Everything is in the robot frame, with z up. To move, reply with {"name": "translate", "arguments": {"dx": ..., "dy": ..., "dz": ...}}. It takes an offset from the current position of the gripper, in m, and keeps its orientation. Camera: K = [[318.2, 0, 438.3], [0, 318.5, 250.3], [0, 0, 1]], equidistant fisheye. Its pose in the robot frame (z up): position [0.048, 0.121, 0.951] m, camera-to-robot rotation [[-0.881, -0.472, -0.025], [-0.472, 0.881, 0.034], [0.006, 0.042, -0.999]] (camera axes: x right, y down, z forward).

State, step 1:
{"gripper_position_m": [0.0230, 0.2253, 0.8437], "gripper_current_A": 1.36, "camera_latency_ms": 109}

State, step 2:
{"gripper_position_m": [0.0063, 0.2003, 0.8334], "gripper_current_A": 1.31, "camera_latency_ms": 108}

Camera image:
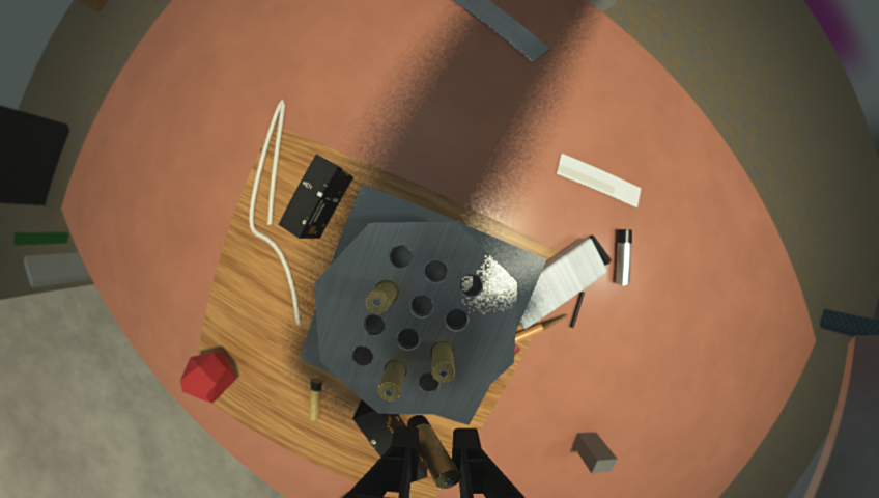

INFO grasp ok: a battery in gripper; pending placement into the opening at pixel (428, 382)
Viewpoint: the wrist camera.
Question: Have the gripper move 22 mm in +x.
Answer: {"name": "translate", "arguments": {"dx": 0.0220, "dy": 0.0000, "dz": 0.0000}}
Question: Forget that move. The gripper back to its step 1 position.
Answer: {"name": "translate", "arguments": {"dx": 0.0167, "dy": 0.0250, "dz": 0.0103}}
